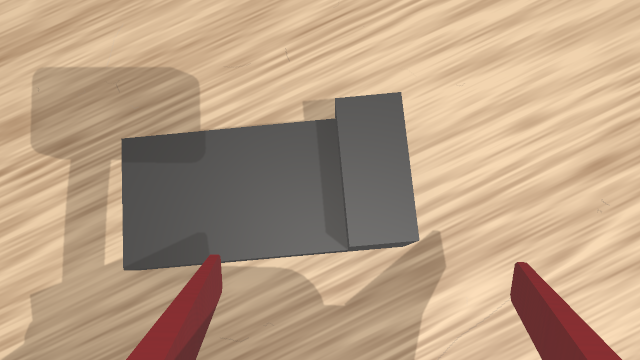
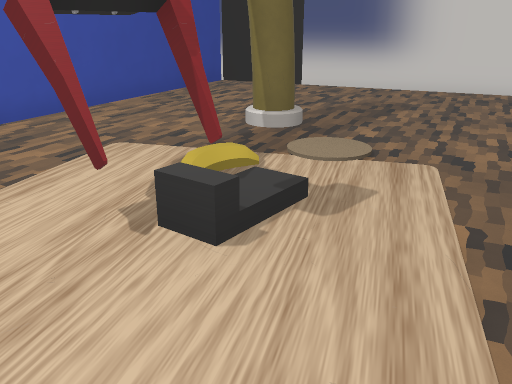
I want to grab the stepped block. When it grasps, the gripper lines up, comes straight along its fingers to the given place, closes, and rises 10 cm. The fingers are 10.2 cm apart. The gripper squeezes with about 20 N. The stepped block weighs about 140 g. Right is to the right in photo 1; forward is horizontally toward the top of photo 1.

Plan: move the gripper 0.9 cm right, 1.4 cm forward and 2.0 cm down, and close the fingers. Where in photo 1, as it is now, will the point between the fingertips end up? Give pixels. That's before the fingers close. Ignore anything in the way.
(384, 238)

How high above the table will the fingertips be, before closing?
3.1 cm

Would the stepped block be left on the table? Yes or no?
No
